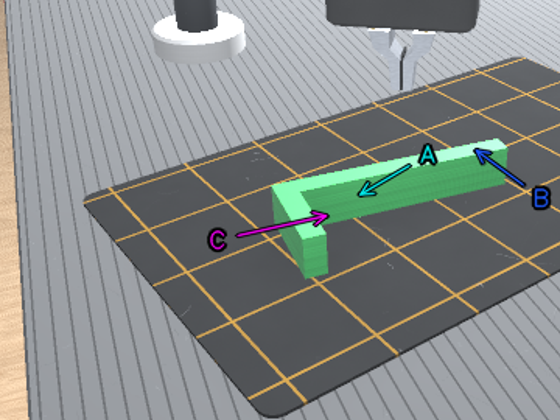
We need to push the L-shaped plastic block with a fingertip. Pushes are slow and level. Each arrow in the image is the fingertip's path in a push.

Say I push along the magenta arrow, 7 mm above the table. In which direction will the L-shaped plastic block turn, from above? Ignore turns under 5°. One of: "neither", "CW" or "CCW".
neither
